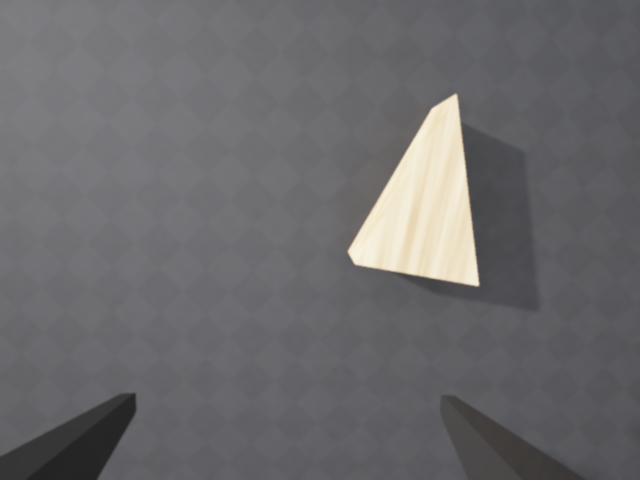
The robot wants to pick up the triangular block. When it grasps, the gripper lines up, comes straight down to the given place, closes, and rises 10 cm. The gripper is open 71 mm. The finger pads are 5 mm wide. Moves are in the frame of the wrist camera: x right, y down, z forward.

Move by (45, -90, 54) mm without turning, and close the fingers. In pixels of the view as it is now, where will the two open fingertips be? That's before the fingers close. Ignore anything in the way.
(328, 93) and (522, 98)

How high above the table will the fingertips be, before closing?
16 mm

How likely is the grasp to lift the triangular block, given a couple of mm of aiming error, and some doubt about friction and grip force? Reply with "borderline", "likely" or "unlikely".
likely

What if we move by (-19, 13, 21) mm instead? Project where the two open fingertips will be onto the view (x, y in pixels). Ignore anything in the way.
(102, 417) and (353, 418)

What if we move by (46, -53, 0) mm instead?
(335, 172) and (635, 178)

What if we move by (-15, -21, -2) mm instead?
(63, 312) and (377, 316)
